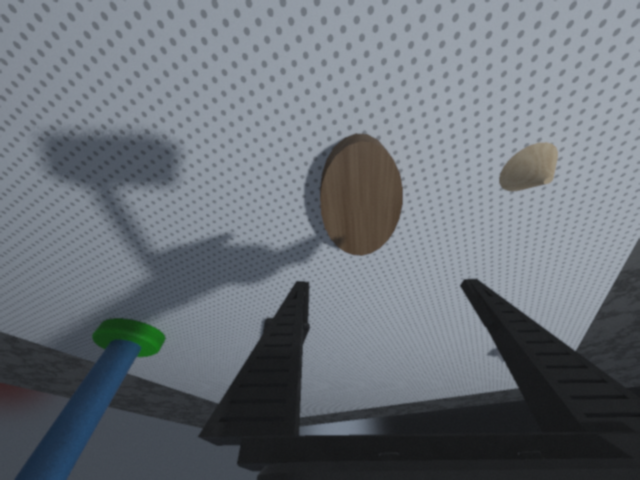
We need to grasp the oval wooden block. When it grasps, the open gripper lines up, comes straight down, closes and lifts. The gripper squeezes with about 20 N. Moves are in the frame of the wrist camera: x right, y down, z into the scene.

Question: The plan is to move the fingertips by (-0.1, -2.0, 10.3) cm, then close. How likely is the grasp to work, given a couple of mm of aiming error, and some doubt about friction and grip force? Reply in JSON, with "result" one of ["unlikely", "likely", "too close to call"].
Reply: {"result": "unlikely"}

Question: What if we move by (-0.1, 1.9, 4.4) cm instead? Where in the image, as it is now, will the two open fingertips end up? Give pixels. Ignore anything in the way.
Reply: (310, 298) and (419, 297)

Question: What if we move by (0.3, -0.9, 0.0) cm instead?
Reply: (314, 266) and (466, 263)

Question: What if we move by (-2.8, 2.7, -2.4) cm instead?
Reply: (236, 362) and (429, 360)

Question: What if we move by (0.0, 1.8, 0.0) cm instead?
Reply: (309, 319) and (461, 317)
